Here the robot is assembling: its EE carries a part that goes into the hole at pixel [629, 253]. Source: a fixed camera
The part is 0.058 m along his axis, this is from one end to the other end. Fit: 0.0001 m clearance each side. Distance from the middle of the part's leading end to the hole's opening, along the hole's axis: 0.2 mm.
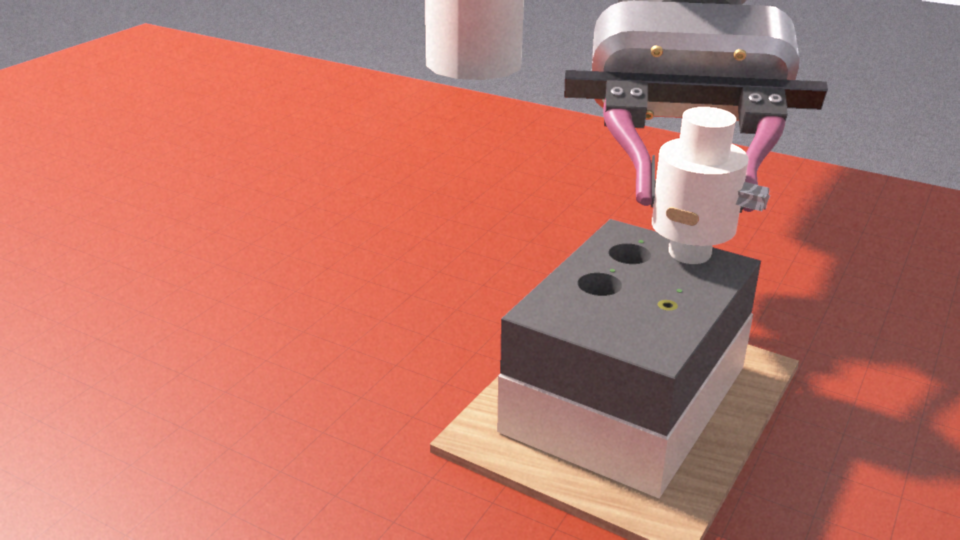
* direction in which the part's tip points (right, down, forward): [-0.01, 0.85, 0.52]
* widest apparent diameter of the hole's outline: 43 px
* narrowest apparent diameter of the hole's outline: 21 px
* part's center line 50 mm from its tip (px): [706, 137]
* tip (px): [689, 253]
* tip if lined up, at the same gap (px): [629, 253]
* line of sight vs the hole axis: 61 degrees
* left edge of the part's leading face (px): [669, 251]
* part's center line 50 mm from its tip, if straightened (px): [705, 136]
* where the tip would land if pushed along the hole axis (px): [689, 254]
